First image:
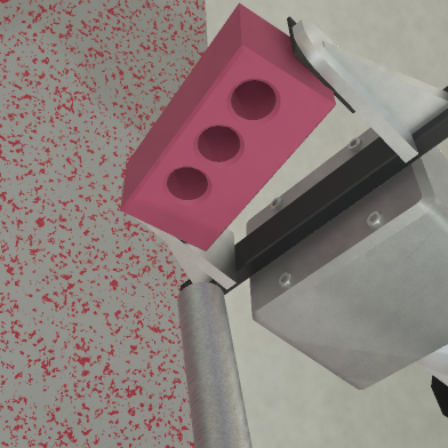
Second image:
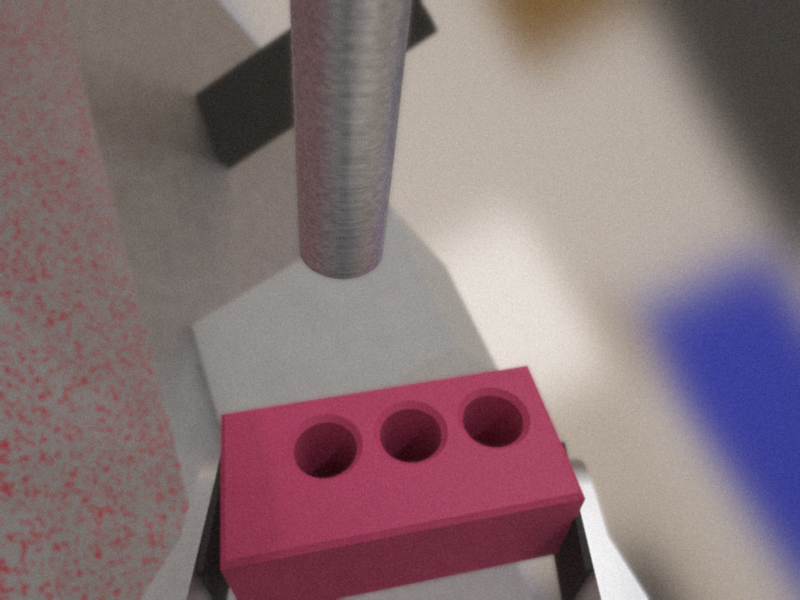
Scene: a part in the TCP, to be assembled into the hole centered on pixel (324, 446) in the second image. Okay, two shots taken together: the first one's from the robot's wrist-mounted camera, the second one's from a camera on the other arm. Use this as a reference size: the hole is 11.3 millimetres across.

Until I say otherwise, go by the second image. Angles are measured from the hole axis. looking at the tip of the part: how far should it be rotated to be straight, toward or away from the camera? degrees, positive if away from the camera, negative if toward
-5°

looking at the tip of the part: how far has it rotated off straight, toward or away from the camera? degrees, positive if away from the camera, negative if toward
+5°

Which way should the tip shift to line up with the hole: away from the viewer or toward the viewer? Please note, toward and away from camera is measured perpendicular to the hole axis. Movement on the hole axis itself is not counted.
away

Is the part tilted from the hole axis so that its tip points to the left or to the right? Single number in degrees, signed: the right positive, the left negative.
-5

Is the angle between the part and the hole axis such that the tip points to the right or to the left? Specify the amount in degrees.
left, 5°

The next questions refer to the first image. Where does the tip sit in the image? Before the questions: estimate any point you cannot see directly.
(200, 299)

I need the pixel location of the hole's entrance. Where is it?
(187, 186)

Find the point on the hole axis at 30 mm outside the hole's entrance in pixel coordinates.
(184, 262)

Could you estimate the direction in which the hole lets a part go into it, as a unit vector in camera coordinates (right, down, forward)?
[-0.02, -0.70, 0.71]

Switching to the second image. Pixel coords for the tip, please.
(341, 247)

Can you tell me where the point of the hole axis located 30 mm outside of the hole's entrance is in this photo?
(307, 334)

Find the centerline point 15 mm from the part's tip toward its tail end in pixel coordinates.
(345, 146)

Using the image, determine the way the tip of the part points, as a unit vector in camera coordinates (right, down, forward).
[-0.10, 0.64, 0.76]

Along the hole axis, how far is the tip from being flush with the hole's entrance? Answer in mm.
46.4 mm

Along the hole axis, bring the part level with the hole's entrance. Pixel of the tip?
(358, 446)

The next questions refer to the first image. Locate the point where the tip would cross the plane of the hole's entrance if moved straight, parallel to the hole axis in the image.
(202, 174)
